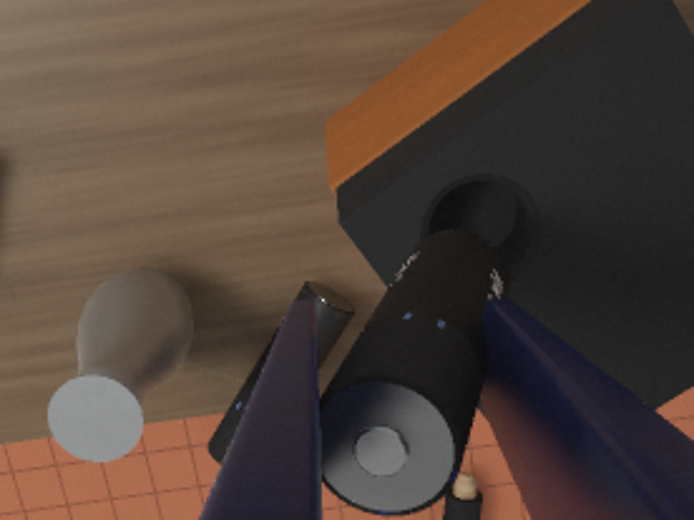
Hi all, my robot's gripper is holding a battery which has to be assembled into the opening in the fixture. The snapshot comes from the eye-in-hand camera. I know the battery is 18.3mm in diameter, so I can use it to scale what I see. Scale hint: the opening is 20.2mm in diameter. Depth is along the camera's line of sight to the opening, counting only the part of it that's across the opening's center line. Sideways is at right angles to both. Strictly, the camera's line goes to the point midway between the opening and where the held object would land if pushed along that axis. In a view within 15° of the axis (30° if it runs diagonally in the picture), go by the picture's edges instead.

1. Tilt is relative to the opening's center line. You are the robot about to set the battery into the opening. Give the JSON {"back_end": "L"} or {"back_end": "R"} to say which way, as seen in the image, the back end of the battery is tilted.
{"back_end": "L"}
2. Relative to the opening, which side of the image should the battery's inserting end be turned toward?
Left
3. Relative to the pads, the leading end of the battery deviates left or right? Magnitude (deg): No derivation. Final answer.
15° right
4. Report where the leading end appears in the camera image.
[455, 281]
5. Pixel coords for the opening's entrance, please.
[481, 233]
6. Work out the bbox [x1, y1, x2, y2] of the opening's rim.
[429, 182, 533, 283]
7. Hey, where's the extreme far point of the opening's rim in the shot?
[502, 277]
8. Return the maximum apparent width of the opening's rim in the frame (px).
106
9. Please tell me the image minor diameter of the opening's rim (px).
99
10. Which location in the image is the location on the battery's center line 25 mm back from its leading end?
[433, 331]
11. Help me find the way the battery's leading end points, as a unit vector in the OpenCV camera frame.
[0.26, -0.37, 0.89]
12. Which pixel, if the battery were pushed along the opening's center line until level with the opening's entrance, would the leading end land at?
[437, 238]
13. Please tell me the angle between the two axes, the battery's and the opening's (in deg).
14
